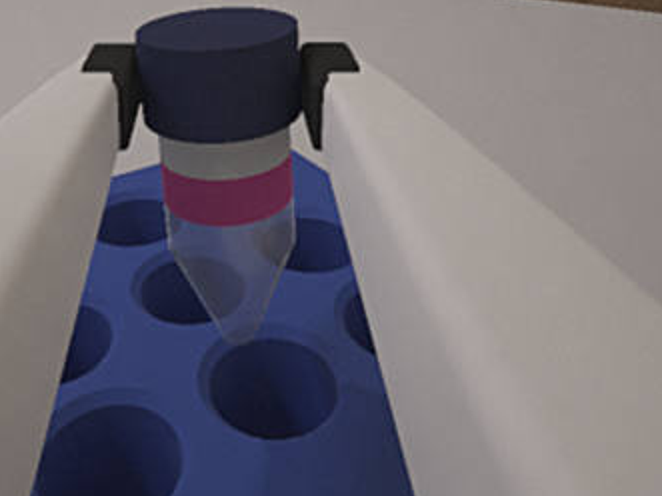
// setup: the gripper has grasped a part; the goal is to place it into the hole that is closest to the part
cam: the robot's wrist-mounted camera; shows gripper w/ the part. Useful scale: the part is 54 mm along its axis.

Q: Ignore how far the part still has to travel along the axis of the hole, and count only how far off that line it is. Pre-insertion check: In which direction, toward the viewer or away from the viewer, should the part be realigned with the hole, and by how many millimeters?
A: Away from the viewer, 2.6 mm
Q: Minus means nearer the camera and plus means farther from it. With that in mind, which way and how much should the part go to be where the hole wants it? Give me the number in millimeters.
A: +2.6 mm
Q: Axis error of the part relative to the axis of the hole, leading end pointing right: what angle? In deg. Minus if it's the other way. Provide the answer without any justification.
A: 2
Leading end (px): [239, 334]
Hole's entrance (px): [272, 375]
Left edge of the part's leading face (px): [223, 335]
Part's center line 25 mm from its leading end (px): [229, 200]
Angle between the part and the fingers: 93°
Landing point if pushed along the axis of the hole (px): [240, 387]
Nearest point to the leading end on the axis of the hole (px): [271, 324]
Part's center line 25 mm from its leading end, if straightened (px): [234, 202]
